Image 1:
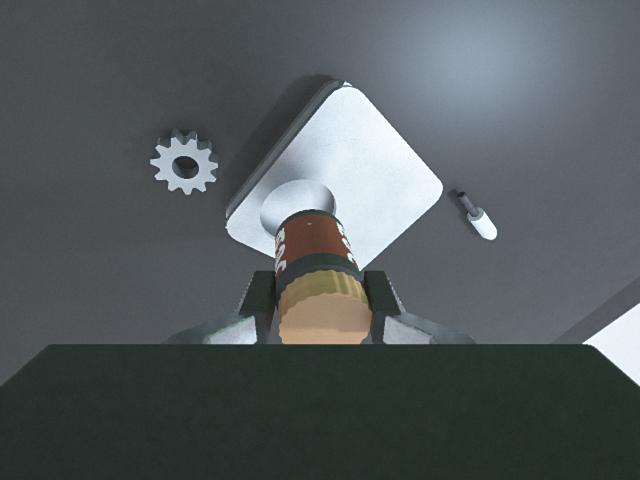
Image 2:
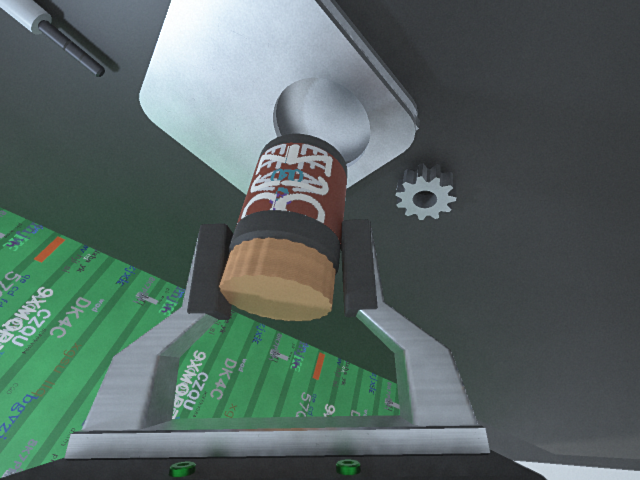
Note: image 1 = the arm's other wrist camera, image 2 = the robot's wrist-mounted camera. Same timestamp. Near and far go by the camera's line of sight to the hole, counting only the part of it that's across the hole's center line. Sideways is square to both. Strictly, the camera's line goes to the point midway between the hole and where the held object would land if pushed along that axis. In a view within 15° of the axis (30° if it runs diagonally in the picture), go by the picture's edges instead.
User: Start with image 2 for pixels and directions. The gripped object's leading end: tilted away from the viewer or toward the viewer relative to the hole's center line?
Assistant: Toward
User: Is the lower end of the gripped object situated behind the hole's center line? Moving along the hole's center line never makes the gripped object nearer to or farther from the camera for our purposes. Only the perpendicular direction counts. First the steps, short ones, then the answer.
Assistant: Image 2: leading end at [303, 167], hole at [320, 130]
Image 1: leading end at [310, 238], hole at [299, 214]
Let g be the gap along the axis, d the offset away from image 2's camera, and s the offset to the right in image 2
s ≈ 0.9 mm
In image 2 it looks 16.4 mm out along the axis: 0.56 g + 0.83 d = 16.4
In image 1 it looks 13.7 mm out along the axis: 0.6 g - 0.61 d - 0.53 s = 13.7
Solving: g = 25.9 mm, d = 2.3 mm
Final answer: Yes
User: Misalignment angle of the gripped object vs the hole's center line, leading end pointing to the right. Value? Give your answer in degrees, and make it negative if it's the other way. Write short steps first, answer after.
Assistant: Leading end at [303, 167]
50 mm back along its center line: [281, 273]
If it were straight, that would be at [257, 261]
The difference has a component of 27.3 px to the right
At about 3.09 px/mm, that's 27.3 / 3.09 = 8.8 mm
Its back end leans asin(8.8 / 50) = 10° that way, so its leading end points to the left
Final answer: -10
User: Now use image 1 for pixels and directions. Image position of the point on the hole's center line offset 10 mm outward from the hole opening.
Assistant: [303, 224]
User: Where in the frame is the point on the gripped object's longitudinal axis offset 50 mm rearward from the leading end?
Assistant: [323, 307]
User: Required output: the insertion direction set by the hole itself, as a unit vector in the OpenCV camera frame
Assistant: [-0.27, -0.62, 0.74]
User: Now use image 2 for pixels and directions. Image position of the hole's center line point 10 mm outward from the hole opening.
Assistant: [314, 142]
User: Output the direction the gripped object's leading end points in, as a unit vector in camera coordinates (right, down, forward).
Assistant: [0.12, -0.83, 0.55]
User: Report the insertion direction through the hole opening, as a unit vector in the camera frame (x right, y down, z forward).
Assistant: [0.27, -0.75, 0.61]
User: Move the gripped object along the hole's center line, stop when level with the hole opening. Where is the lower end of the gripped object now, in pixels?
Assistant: [320, 134]
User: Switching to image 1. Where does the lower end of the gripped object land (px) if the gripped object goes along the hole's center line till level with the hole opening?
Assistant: [299, 211]
